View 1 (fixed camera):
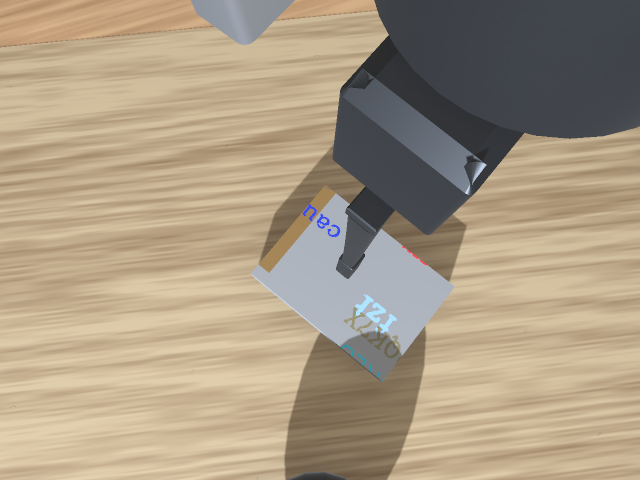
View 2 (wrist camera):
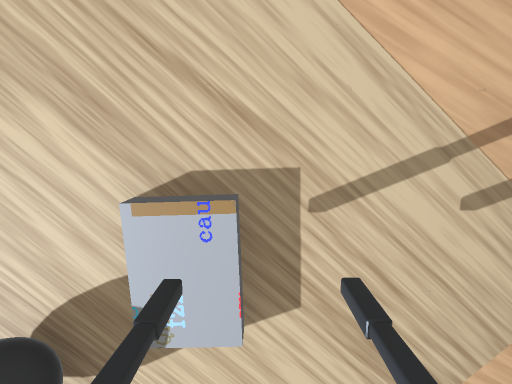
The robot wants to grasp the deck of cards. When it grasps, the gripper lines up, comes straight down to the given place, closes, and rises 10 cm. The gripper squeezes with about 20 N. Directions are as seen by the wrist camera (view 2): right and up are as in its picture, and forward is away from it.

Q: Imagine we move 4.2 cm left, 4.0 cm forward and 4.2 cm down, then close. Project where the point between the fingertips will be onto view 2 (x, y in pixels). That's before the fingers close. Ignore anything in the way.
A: [193, 330]

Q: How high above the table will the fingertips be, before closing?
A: 0.4 cm

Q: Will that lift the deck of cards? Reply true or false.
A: true
